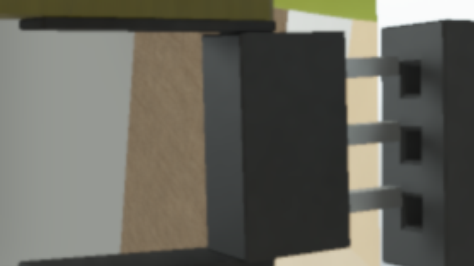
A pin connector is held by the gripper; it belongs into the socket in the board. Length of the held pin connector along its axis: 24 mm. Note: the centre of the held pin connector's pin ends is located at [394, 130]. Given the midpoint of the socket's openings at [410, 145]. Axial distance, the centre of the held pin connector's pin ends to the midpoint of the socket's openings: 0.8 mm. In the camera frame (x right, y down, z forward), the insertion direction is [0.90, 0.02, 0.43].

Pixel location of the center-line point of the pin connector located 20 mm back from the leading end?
[255, 142]

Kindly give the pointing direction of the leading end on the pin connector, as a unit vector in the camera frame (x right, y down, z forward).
[0.86, -0.03, 0.50]

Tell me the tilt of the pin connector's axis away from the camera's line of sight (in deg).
52°

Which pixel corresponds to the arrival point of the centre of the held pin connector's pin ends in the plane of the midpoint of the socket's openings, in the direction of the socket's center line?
[399, 130]

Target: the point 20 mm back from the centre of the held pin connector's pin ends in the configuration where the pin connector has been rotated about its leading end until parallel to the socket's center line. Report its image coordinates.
[247, 132]

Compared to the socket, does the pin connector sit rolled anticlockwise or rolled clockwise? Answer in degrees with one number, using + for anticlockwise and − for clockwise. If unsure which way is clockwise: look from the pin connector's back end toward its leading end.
-3

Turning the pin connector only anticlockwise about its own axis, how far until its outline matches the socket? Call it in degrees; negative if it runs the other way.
3

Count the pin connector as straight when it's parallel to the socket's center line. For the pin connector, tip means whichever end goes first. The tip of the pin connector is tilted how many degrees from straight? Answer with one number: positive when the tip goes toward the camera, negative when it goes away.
-5°

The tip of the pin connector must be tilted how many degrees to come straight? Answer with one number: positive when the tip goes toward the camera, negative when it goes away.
+5°

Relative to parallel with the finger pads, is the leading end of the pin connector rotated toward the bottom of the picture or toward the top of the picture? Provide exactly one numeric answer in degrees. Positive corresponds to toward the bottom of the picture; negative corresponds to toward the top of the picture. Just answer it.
-2

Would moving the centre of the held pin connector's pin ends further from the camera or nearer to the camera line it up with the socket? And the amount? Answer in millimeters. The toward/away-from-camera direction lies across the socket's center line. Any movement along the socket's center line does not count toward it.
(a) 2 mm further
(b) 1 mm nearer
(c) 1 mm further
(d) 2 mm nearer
d

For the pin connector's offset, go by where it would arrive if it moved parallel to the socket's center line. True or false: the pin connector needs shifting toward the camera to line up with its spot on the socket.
True

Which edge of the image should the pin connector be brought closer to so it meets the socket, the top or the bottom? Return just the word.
bottom

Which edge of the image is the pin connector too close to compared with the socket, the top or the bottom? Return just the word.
top

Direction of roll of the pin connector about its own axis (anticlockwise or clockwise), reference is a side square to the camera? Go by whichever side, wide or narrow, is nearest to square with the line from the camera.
clockwise

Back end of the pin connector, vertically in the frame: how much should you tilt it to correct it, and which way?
3°, up

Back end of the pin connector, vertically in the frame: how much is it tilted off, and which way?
3°, down

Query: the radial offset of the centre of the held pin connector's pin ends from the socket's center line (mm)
3 mm
